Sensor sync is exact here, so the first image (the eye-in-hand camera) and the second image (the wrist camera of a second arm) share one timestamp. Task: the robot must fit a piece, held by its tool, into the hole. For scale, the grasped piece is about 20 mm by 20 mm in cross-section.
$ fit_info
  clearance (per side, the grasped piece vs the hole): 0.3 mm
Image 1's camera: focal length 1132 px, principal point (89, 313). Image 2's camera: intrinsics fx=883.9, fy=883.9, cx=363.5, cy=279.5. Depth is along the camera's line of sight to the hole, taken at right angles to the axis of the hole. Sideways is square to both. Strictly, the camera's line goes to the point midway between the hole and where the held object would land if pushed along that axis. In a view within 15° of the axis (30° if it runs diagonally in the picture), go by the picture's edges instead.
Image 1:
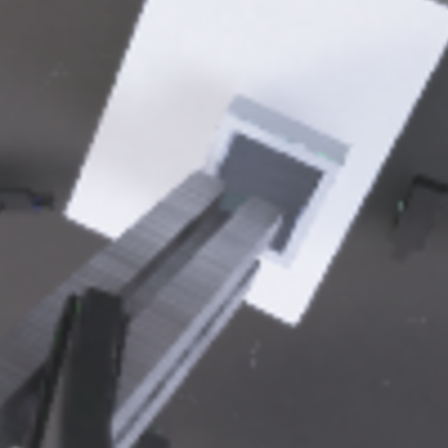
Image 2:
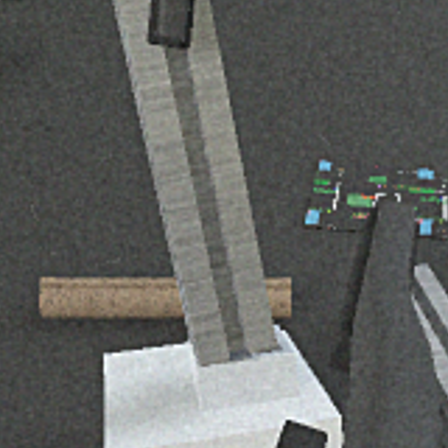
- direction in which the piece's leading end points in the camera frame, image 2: [0.15, 0.95, 0.29]
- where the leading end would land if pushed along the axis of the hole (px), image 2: (234, 356)
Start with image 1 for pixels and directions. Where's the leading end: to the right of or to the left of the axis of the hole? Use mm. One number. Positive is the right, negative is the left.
-2.5
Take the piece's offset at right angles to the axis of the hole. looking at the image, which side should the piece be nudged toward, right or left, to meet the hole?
right
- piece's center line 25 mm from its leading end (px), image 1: (184, 272)
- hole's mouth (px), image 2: (240, 344)
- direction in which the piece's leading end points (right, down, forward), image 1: [0.39, -0.38, 0.84]
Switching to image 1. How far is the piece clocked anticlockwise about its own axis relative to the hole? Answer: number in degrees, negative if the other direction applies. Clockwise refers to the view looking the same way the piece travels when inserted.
+3
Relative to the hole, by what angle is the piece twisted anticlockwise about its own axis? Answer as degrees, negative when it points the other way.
+3
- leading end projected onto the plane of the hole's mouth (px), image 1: (226, 225)
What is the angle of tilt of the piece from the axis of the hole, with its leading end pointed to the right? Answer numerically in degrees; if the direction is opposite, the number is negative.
+6
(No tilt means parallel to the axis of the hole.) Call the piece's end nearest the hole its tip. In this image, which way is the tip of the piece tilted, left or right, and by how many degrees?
Right, 6 degrees
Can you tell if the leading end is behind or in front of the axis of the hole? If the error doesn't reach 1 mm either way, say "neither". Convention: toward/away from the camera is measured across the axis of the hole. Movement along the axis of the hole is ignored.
behind
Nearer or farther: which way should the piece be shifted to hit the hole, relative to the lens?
Nearer
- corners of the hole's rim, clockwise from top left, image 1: (231, 128), (325, 171), (282, 255), (193, 213)
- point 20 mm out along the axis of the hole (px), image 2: (233, 274)
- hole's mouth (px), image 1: (257, 193)
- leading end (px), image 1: (223, 231)
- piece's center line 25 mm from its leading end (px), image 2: (214, 256)
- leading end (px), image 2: (233, 345)
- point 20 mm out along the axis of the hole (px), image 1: (239, 228)
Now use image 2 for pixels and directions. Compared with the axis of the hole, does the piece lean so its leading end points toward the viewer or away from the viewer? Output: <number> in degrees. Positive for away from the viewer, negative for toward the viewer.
+1
